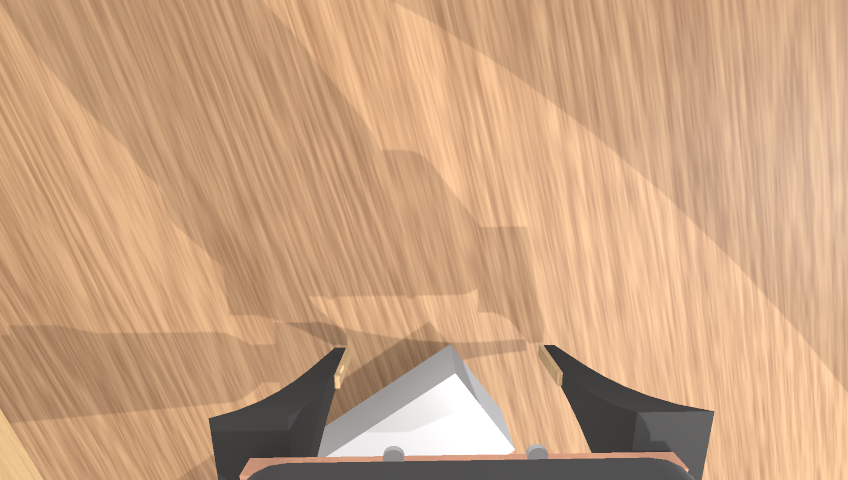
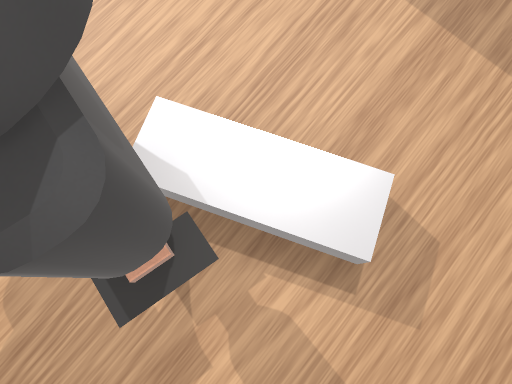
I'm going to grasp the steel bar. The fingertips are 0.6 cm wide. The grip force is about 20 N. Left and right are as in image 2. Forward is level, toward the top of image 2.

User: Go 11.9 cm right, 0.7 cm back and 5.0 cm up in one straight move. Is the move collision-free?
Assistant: No
